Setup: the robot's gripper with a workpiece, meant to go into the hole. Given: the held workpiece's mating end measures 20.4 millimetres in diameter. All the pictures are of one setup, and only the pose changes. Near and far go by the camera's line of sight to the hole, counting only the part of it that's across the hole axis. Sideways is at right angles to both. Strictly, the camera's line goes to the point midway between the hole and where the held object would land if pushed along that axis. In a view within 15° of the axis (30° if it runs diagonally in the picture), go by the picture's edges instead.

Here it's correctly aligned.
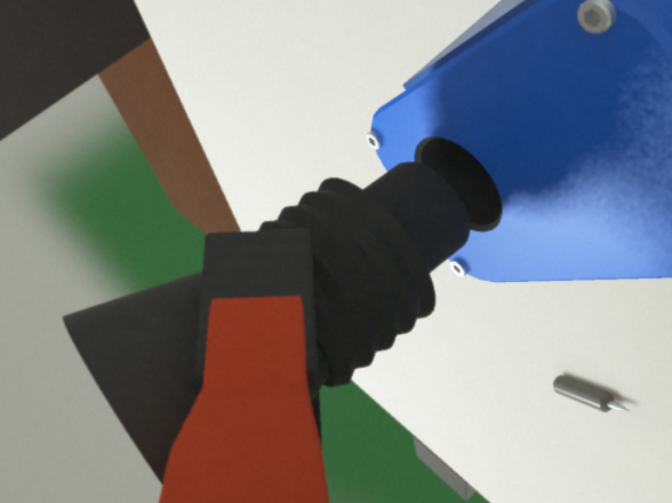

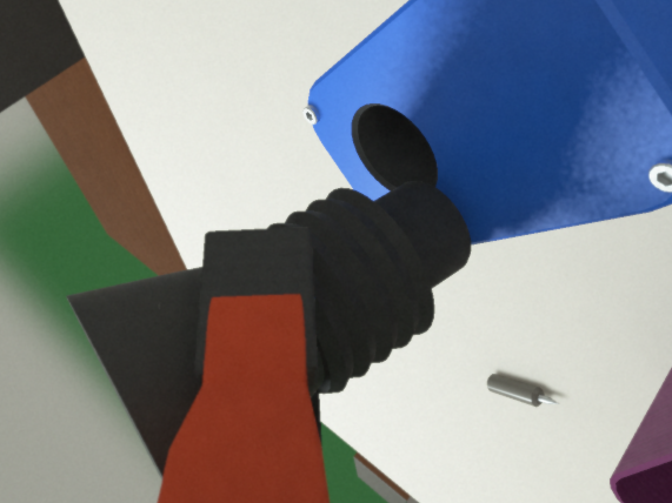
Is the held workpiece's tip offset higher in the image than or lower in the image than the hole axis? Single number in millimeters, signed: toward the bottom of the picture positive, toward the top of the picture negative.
16.5

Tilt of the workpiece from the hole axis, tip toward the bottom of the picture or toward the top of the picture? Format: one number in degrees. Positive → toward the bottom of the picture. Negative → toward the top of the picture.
8

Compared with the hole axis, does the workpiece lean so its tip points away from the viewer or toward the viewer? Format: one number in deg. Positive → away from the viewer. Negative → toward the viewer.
-2

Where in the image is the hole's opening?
(392, 152)

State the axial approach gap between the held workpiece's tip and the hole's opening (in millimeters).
1.9

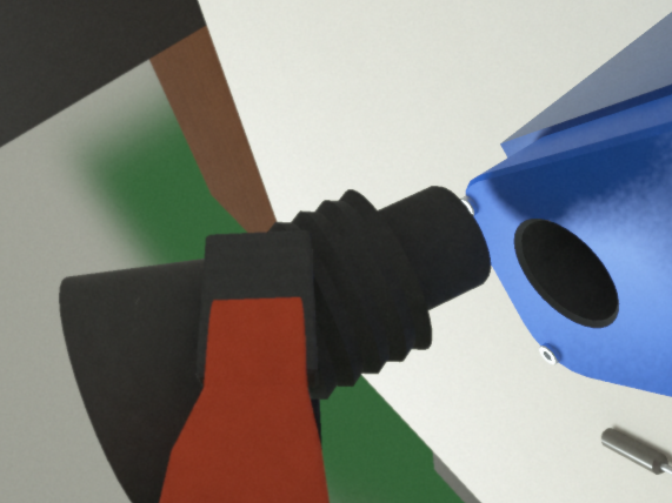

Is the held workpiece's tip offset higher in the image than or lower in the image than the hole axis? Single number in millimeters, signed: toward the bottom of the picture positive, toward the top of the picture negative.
-15.9

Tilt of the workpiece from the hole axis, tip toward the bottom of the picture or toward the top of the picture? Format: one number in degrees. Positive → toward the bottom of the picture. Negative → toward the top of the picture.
7

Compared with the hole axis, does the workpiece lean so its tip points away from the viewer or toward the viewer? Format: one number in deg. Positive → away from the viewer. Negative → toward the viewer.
-4

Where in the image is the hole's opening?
(562, 273)

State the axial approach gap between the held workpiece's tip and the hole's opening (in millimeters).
10.8

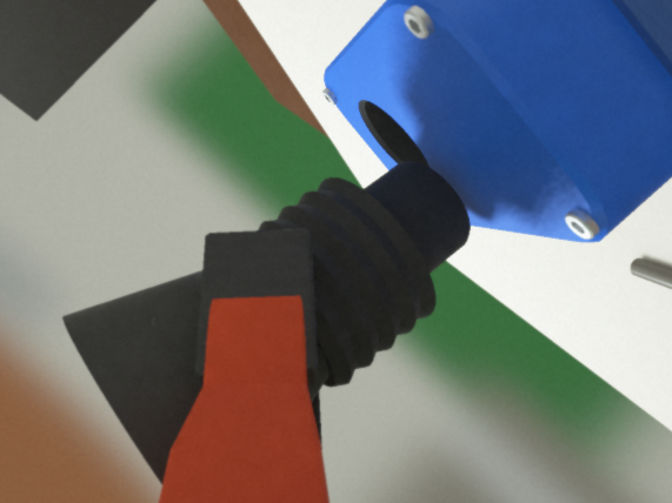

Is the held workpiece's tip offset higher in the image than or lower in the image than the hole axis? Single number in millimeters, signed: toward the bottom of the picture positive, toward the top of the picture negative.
14.5

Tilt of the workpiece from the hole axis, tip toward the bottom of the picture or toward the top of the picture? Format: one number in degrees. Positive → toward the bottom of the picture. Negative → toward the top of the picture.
4

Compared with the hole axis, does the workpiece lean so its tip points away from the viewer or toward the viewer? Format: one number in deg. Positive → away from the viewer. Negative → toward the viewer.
15

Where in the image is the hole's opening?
(393, 141)

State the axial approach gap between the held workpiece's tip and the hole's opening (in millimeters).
4.6
